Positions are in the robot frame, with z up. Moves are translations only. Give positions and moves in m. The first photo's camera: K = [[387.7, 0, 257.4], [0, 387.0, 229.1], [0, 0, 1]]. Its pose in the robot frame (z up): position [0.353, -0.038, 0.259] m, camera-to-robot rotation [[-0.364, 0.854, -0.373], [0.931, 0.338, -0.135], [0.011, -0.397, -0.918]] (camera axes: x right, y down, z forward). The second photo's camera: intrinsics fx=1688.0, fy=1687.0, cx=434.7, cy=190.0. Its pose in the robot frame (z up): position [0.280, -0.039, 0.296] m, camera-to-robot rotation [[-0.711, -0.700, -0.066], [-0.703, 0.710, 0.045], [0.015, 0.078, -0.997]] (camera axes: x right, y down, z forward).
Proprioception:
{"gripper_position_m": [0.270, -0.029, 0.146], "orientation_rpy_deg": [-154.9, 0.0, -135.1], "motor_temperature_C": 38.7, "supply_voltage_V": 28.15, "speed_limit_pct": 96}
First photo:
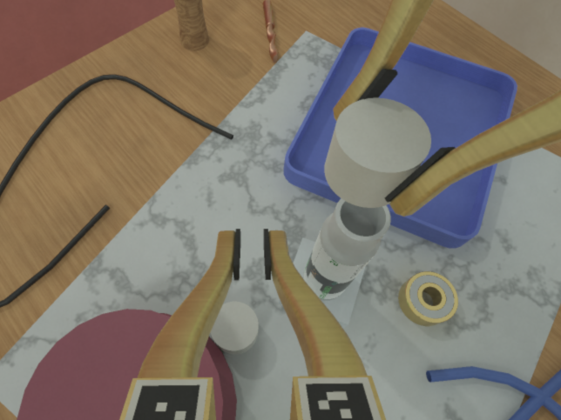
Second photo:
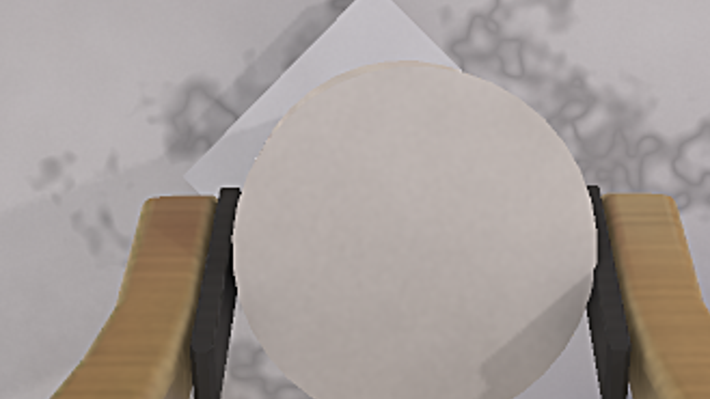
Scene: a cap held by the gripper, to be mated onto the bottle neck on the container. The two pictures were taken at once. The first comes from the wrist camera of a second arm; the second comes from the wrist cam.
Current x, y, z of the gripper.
[0.270, -0.029, 0.146]
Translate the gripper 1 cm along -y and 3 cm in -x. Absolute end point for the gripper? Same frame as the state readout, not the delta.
[0.240, -0.039, 0.146]
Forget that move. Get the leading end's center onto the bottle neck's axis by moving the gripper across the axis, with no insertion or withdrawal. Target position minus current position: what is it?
[0.000, 0.007, 0.000]
